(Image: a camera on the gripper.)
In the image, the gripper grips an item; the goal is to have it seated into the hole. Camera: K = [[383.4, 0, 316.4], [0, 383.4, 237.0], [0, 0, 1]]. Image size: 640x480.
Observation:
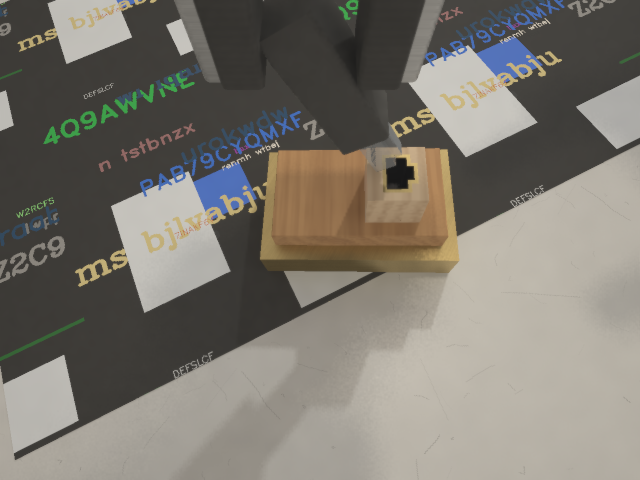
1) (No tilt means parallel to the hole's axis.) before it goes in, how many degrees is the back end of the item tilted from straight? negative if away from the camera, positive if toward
-1.6°

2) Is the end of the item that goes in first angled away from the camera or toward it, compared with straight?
toward

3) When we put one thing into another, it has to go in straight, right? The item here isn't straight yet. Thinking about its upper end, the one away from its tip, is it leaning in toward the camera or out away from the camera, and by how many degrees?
Out away from the camera, 1.6 degrees.

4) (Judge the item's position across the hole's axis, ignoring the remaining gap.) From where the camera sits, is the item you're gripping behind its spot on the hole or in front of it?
Behind

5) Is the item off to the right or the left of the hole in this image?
The left

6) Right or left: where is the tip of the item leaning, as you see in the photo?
right

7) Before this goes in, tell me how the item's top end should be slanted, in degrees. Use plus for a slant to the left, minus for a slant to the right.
-28.7°

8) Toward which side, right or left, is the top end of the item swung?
left
